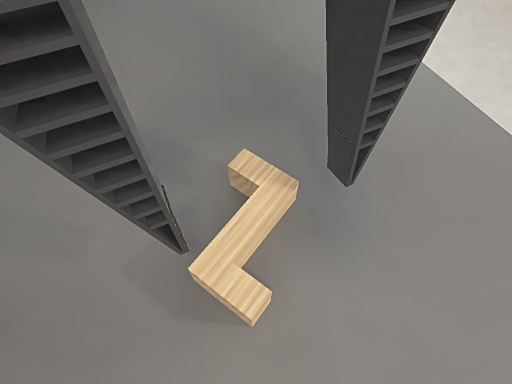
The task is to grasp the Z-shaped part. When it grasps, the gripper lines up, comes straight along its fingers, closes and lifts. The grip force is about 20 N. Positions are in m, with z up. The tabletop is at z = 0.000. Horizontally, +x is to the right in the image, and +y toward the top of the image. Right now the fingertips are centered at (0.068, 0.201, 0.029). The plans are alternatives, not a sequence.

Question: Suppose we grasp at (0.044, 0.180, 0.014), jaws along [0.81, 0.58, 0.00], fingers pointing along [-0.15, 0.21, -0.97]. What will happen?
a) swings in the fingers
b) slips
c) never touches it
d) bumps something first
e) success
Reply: d

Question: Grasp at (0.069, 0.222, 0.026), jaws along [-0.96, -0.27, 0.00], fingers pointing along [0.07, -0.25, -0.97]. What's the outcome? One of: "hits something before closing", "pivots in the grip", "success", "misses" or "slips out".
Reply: misses

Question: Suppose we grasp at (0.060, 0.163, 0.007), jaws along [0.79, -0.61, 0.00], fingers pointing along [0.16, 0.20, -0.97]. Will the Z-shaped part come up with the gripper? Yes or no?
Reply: Yes

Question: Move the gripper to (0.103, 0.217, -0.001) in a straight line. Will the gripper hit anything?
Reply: Yes.

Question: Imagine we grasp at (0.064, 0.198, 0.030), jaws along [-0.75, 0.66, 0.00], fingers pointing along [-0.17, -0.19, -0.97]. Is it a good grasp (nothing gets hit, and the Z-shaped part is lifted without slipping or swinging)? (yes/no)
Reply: no

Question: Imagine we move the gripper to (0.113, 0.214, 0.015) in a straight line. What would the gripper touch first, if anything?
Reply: The Z-shaped part

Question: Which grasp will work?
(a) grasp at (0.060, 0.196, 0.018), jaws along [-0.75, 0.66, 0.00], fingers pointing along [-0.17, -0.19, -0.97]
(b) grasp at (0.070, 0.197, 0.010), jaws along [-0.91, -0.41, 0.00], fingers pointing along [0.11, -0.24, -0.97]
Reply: (a)

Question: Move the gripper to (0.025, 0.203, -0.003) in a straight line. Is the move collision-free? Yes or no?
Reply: No

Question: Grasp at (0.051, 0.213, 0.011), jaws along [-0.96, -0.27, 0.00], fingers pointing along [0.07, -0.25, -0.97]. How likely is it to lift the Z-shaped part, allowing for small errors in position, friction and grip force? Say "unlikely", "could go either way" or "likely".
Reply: likely
